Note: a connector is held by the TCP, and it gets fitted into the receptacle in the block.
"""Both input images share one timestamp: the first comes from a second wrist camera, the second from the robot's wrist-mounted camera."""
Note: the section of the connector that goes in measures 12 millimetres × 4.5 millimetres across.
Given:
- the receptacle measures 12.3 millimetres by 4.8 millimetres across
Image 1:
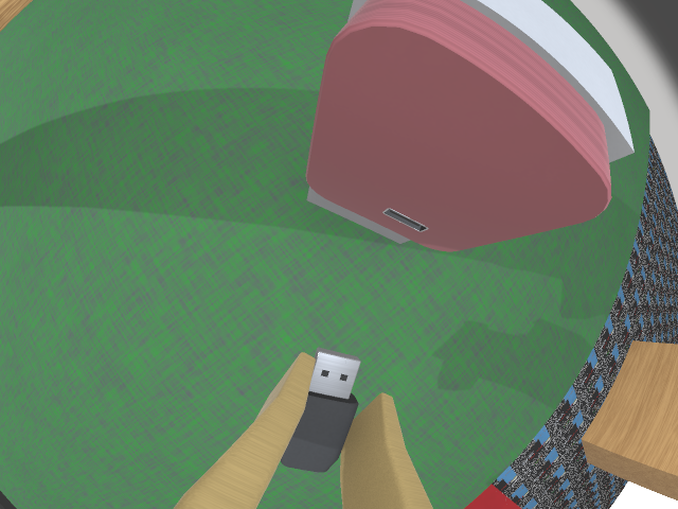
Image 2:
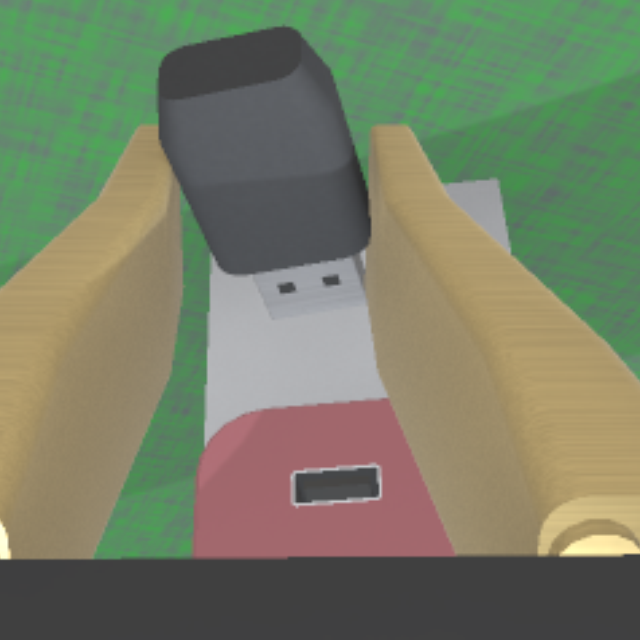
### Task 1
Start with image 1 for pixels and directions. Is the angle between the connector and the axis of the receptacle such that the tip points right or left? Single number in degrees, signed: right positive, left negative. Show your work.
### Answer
Tip at (339, 354)
30 mm back along its center line: (310, 442)
If it were straight, that would be at (299, 441)
The difference has a component of 10.6 px right
At about 3.39 px/mm, that's 10.6 / 3.39 = 3.1 mm
Its rear end leans asin(3.1 / 30) = 6° that way, so its tip points left
Answer: -6

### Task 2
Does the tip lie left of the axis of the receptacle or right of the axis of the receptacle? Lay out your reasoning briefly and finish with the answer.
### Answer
Tip at (339, 354), receptacle at (405, 220)
Gap along the axis ≈ 41.1 mm
Pushed straight in, it lands at (393, 219)
Its miss has a component of 11.4 px left
Scale that way ≈ 3.49 px/mm
Offset = 11.4 / 3.49 = 3.3 mm
Answer: Left

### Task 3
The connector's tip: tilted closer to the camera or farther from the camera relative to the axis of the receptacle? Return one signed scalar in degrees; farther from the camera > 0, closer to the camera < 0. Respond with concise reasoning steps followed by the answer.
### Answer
Tip at (339, 354)
30 mm back along its center line: (310, 442)
If it were straight, that would be at (299, 441)
The difference has a component of 3.1 px farther from the camera
At about 1.53 px/mm, that's 3.1 / 1.53 = 2.0 mm
Its rear end leans asin(2.0 / 30) = 4° that way, so its tip points closer to the camera
Answer: -4

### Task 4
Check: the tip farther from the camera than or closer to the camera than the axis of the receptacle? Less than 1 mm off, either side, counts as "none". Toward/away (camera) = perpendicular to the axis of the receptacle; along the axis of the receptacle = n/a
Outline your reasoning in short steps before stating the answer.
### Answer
Image 1: tip at (339, 354), receptacle at (405, 220)
Image 2: tip at (320, 298), receptacle at (336, 485)
Let g be the gap along the axis, d the offset away from image 1's camera, and s the offset to the right in image 1
s ≈ -3.3 mm
In image 1 it looks 39.3 mm out along the axis: 0.93 g + 0.36 d + 0.01 s = 39.3
In image 2 it looks 21.7 mm out along the axis: 0.47 g + 0.88 d - 0.1 s = 21.7
Solving: g = 41.5 mm, d = 2.1 mm
Answer: Farther
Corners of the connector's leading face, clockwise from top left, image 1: (317, 346), (357, 356), (361, 361), (318, 351)
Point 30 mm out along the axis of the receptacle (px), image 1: (366, 321)
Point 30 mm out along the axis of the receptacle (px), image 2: (311, 373)
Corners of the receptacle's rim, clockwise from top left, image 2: (293, 473), (377, 466), (379, 497), (294, 503)
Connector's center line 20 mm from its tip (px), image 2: (277, 187)
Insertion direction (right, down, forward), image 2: [0.13, 0.66, 0.74]
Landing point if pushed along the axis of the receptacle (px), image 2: (352, 463)

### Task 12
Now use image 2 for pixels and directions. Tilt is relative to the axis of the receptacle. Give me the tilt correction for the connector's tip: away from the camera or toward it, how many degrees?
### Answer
Away from the camera, 3°
